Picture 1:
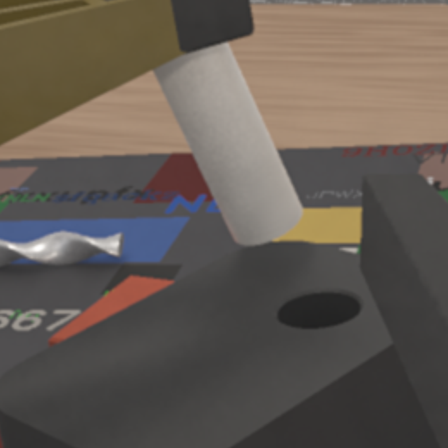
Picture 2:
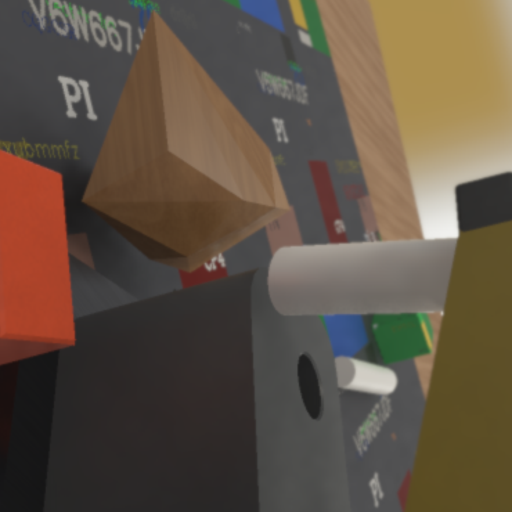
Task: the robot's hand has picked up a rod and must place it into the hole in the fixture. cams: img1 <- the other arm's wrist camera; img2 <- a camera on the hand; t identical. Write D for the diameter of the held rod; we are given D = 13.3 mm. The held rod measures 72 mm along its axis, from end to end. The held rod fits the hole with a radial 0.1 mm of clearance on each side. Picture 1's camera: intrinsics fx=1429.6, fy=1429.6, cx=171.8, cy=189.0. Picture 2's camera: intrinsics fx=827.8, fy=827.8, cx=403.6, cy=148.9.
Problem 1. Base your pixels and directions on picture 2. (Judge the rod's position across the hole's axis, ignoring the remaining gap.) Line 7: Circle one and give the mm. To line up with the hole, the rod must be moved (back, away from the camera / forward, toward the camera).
Back, away from the camera, 15.7 mm

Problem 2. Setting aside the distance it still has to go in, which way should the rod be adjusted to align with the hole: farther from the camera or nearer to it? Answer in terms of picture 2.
Farther

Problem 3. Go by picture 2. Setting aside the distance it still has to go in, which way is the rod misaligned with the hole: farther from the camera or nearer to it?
Nearer

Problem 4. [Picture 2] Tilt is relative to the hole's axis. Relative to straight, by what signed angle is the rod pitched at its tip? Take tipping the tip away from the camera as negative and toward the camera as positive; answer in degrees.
-12.0°

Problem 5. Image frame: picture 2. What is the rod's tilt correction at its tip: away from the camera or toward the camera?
The tip needs 12.0° toward the camera.

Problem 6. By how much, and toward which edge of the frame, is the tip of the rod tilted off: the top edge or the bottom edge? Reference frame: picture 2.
11.9° toward the top edge

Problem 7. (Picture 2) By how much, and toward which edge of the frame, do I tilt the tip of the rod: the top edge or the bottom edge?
11.9° toward the bottom edge

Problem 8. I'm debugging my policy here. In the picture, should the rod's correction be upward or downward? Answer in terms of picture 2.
Downward

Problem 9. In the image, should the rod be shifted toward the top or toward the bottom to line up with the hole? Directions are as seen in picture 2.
Toward the bottom

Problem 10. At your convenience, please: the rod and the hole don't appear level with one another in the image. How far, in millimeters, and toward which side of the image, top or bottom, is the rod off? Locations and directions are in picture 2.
Toward the top, 21.5 mm
